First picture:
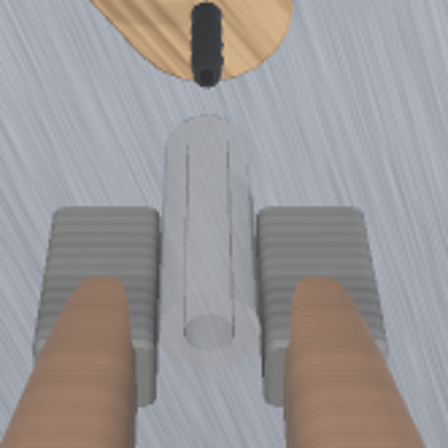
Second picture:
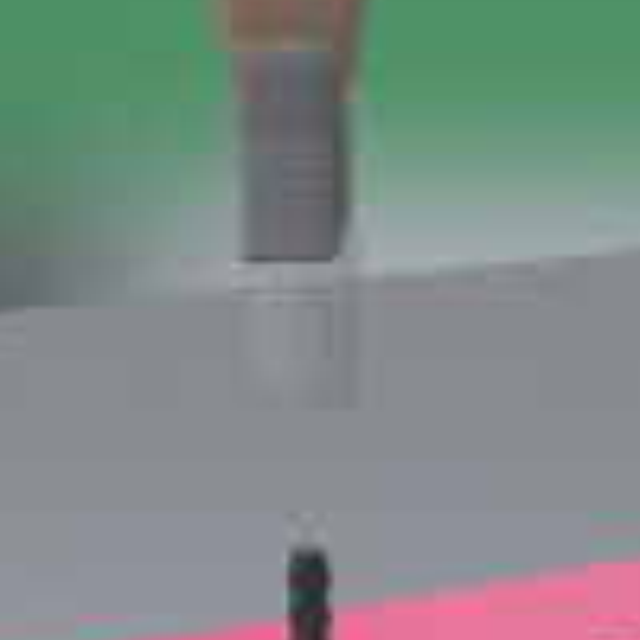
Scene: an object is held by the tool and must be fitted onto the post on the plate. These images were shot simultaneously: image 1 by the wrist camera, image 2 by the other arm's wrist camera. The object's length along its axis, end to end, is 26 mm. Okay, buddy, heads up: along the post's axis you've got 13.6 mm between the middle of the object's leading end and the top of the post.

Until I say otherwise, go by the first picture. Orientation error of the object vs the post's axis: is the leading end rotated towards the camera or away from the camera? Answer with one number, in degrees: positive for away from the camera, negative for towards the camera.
0
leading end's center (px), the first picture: (207, 148)
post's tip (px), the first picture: (207, 76)
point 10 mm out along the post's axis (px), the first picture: (207, 128)
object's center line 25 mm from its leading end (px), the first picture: (209, 322)
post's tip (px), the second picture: (309, 551)
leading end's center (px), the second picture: (307, 400)
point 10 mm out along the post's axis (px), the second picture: (307, 441)
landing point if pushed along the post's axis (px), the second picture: (309, 551)
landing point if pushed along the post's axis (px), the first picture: (206, 76)
